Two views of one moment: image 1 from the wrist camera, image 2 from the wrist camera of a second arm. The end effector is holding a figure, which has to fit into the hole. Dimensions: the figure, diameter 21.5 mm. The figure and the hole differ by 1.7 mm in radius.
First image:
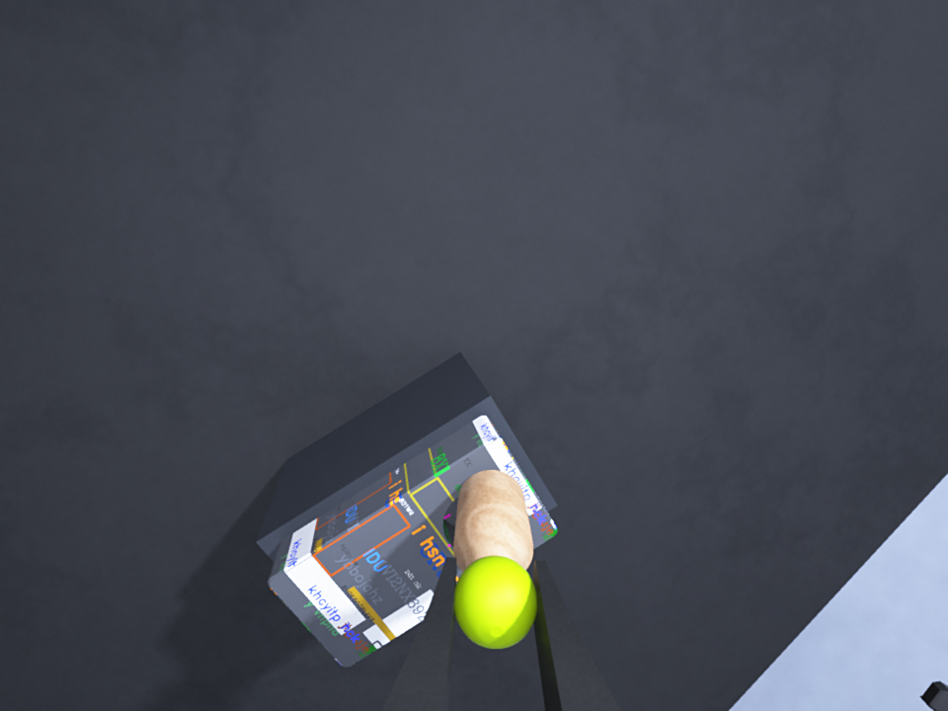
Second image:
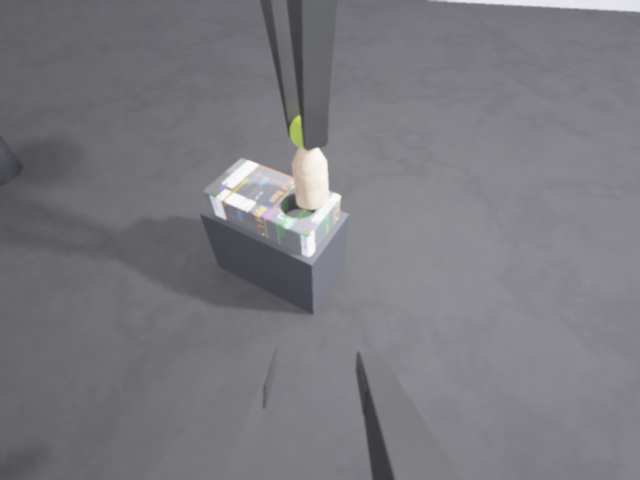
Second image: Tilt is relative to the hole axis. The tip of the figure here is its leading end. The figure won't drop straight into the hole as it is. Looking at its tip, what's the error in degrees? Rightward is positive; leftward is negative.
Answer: +3.0°

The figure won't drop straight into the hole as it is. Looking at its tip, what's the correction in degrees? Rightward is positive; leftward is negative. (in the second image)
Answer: -3.0°

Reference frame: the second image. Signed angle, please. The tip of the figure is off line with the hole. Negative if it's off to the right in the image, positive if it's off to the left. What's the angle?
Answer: -3.0°

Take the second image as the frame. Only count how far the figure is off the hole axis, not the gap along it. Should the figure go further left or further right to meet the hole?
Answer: left

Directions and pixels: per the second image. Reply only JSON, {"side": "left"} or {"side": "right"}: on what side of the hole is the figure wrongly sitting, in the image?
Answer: {"side": "right"}

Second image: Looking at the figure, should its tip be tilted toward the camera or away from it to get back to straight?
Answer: away

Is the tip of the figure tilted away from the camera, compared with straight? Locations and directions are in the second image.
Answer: No

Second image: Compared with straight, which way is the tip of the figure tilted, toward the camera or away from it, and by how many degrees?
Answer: Toward the camera, 11.6°

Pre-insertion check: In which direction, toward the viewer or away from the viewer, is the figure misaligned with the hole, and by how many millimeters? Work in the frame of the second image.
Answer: Away from the viewer, 1.3 mm
